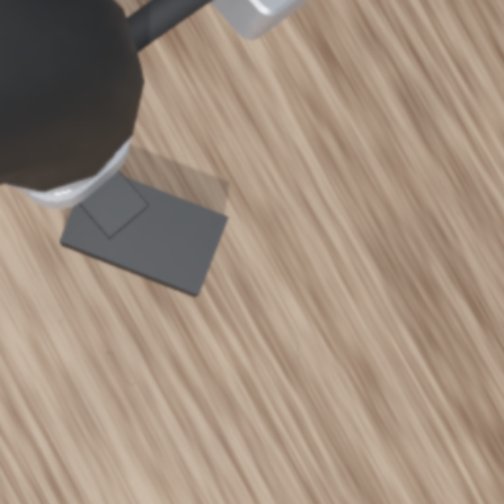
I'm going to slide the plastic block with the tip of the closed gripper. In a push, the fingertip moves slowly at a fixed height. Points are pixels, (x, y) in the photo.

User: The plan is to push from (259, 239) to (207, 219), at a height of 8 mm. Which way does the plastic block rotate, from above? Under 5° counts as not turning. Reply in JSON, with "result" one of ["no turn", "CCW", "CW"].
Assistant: {"result": "CCW"}
